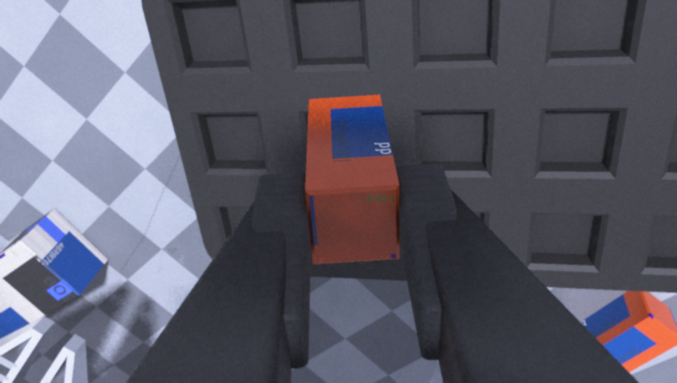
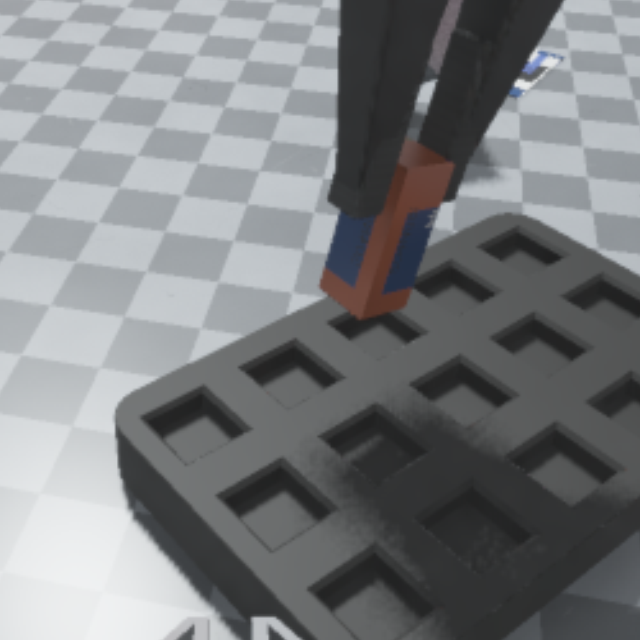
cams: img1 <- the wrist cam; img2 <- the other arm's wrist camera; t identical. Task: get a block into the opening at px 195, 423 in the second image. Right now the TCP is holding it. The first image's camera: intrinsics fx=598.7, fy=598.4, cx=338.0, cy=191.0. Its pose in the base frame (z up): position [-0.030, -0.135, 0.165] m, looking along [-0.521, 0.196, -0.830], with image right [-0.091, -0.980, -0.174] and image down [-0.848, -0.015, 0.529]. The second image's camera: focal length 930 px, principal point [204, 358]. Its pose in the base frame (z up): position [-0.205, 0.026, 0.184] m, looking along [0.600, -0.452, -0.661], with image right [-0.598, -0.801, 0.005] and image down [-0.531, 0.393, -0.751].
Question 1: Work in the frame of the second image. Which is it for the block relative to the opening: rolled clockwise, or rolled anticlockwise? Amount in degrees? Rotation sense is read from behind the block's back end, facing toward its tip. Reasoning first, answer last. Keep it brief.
Across its tip, its midline runs from [342, 285] to [381, 314]
Matched to the opening, that would run from [341, 285] to [381, 314]
So it's rolled about 2° clockwise
=> Clockwise, 2 degrees
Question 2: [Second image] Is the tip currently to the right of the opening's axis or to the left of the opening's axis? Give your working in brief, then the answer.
Tip at [361, 299], opening at [195, 423]
Gap along the axis ≈ 28.3 mm
Pushed straight in, it lands at [348, 385]
Its miss has a component of 150.0 px to the right
Scale that way ≈ 3.94 px/mm
Offset = 150.0 / 3.94 = 38.1 mm
=> Right
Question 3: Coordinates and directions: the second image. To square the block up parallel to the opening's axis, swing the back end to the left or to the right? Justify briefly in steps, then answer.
Tip at [361, 299]
30 mm back along its center line: [396, 185]
If it were straight, that would be at [377, 190]
The difference has a component of 20.9 px to the right
At about 4.59 px/mm, that's 20.9 / 4.59 = 4.6 mm
Its back end leans asin(4.6 / 30) = 9° that way, so its tip points to the left
=> Left
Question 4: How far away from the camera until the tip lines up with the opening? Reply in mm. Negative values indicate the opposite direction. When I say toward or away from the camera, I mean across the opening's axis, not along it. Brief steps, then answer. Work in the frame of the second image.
The second image: tip at [361, 299], opening at [195, 423]
The first image: tip at [346, 127], opening at [208, 36]
Let g be the gap along the axis, d the offset away from the second image's camera, and s the offset to the right in the second image
s ≈ 38.1 mm
In the second image it looks 29.5 mm out along the axis: 0.7 g + 0.71 d - 0.08 s = 29.5
In the first image it looks -9.5 mm out along the axis: 0.47 g - 0.86 d - 0.19 s = -9.5
Solving: g = 28.2 mm, d = 18.0 mm
=> -18.0
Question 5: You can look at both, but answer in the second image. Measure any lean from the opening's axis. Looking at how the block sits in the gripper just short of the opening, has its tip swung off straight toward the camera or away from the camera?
Its tip has swung 8° toward the camera.
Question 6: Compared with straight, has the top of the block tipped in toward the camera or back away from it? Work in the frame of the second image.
It has tipped 8 degrees back away from the camera.
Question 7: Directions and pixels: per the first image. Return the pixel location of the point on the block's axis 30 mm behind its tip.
[352, 202]
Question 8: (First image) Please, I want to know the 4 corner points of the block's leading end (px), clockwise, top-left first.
[312, 100], [376, 96], [378, 153], [317, 157]
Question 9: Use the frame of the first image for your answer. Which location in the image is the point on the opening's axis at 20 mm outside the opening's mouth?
[178, 63]
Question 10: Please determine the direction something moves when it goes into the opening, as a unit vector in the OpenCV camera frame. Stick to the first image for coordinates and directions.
[0.17, -0.53, 0.83]
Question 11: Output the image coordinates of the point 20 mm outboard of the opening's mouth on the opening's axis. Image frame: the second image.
[195, 363]
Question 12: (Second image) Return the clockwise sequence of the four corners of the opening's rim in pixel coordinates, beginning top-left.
[145, 418], [202, 389], [245, 428], [187, 460]
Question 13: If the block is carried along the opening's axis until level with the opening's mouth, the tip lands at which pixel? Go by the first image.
[364, 79]
